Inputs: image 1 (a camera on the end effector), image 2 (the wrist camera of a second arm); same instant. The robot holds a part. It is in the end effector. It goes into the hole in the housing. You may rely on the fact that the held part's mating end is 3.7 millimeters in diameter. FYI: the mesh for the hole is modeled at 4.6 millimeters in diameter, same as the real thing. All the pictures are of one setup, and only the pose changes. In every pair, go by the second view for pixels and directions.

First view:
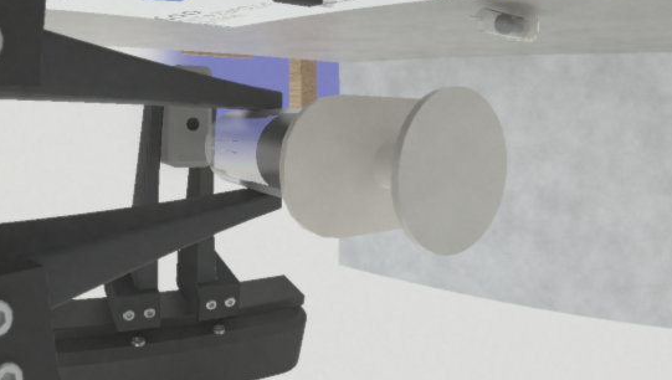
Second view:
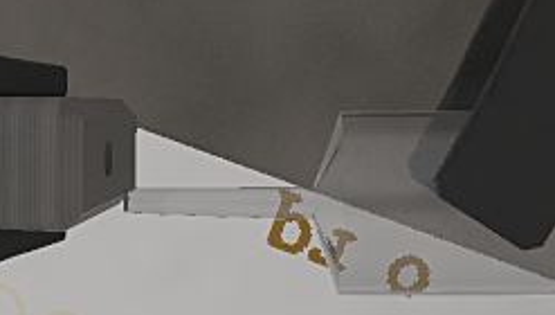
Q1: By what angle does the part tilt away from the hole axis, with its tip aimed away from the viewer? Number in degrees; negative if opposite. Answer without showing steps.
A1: 0

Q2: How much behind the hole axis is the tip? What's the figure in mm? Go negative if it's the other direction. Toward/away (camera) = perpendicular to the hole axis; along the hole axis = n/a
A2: -5.9

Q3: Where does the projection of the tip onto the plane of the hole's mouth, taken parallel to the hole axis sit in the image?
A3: [95, 199]

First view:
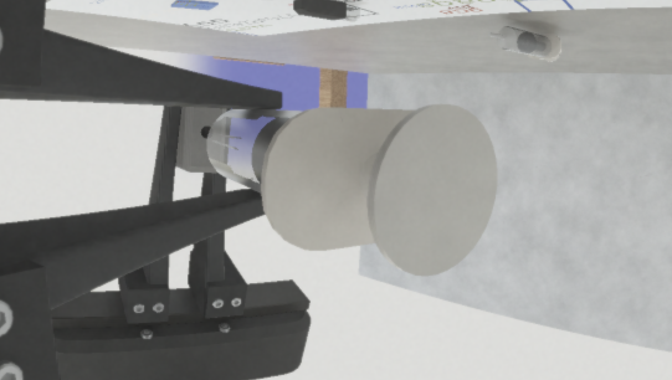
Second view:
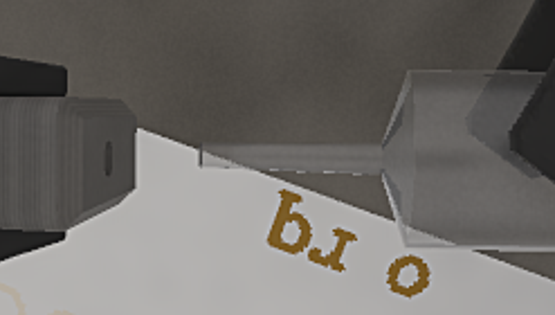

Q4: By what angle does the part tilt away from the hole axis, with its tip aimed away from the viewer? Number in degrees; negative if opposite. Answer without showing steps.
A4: +2

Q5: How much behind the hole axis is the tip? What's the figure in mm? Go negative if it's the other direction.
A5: -1.6

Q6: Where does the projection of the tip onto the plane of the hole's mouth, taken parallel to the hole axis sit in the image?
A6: [105, 153]
